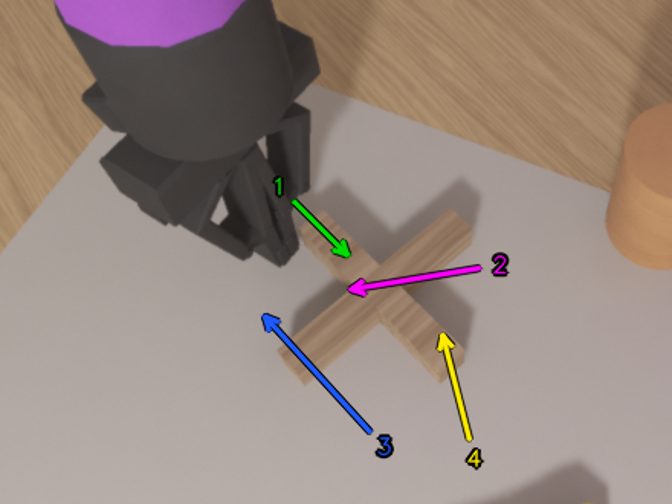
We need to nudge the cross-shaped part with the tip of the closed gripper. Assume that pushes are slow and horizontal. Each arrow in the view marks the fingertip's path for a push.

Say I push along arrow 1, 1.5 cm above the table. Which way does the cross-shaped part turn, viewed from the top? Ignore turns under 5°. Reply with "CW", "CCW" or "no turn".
no turn
